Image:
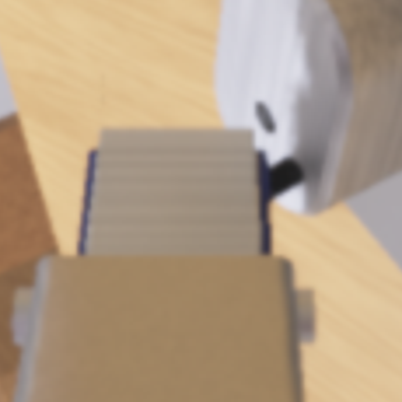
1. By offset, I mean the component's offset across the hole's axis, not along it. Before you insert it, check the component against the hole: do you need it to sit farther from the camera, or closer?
Farther
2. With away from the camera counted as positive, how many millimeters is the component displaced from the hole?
-2 mm
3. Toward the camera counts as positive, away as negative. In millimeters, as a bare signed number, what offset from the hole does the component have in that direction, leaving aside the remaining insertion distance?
2
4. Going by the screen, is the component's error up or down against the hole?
The error is down on the screen.
